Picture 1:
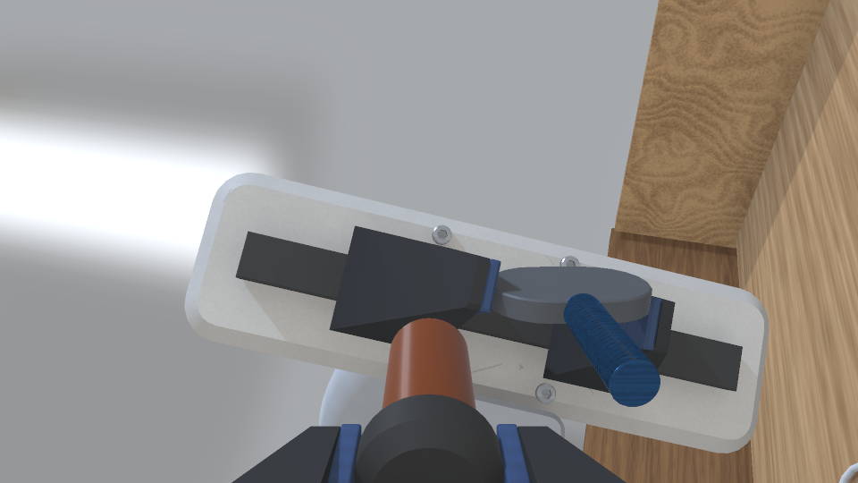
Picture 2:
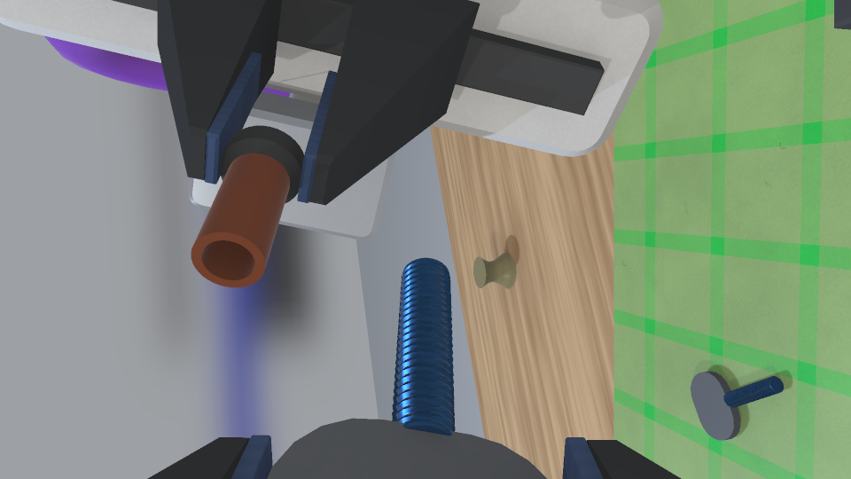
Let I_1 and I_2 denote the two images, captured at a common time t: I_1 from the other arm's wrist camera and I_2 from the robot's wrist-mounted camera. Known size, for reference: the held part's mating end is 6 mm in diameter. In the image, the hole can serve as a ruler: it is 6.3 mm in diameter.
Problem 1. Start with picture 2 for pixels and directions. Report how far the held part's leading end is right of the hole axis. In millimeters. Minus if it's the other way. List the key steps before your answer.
Tip at (426, 275), hole at (228, 260)
Gap along the axis ≈ 0.3 mm
Pushed straight in, it lands at (426, 274)
Its miss has a component of 196.8 px right
Scale that way ≈ 8.41 px/mm
Offset = 196.8 / 8.41 = 23.4 mm
Answer: 23.4
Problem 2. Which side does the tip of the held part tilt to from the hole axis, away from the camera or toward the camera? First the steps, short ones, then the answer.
If it were straight, the held part would be seen about 42° from end-on
It's seen about 40° from end-on
Its rear end leans 42 - 40 = 2° toward the camera, so its tip points away from the camera
Answer: Away
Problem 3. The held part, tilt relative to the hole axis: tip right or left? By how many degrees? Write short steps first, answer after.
Tip at (426, 275)
20 mm back along its center line: (423, 411)
If it were straight, that would be at (426, 415)
The difference has a component of 4.4 px left
At about 10.3 px/mm, that's 4.4 / 10.3 = 0.4 mm
Its rear end leans asin(0.4 / 20) = 1° that way, so its tip points right
Answer: 1 deg right
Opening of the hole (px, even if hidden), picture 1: (428, 354)
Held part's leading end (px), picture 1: (635, 384)
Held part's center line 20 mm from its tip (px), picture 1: (588, 319)
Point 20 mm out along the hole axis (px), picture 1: (428, 291)
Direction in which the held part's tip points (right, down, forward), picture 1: [0.02, 0.24, -0.97]
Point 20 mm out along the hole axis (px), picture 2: (175, 399)
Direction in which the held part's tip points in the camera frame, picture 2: [0.01, -0.60, 0.80]
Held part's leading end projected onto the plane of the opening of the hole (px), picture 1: (636, 385)
